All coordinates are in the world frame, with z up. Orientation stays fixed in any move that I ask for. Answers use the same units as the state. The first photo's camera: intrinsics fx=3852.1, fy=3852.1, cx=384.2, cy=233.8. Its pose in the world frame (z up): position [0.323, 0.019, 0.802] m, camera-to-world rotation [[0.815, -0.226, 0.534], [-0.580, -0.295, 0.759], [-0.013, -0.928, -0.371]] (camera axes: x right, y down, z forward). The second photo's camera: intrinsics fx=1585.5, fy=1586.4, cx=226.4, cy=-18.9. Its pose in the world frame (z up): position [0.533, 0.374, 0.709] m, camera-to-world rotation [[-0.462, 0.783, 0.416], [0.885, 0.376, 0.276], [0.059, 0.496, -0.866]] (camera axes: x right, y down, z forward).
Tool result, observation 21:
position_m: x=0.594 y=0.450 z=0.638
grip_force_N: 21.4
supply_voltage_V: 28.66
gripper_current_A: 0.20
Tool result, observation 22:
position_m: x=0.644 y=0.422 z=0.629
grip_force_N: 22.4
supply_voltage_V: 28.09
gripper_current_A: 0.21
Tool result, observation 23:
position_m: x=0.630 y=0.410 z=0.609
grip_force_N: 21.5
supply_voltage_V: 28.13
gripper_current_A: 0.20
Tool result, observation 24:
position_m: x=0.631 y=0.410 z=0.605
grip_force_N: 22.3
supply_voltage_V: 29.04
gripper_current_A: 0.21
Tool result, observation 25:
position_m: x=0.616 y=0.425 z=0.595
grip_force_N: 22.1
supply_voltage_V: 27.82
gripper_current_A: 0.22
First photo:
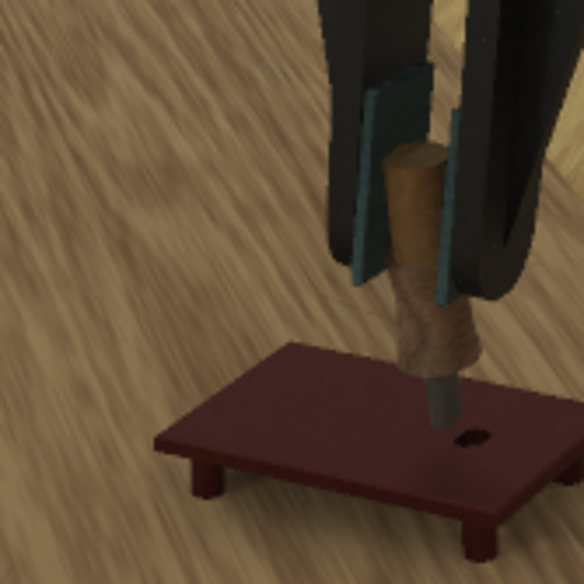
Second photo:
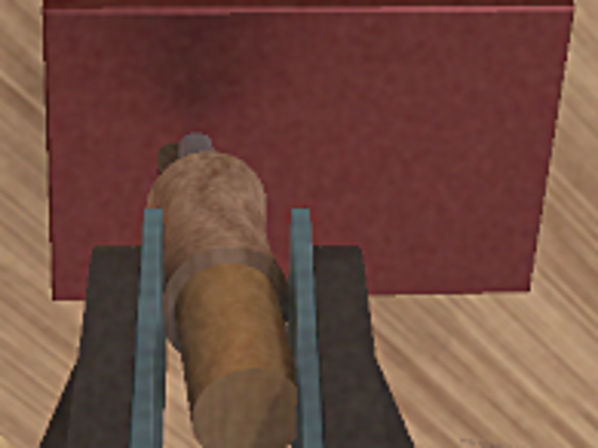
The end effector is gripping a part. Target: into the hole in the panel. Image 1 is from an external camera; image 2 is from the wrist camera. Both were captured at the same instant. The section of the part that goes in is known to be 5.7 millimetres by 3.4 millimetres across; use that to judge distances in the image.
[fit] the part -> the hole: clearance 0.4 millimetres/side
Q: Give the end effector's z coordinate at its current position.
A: 0.595 m
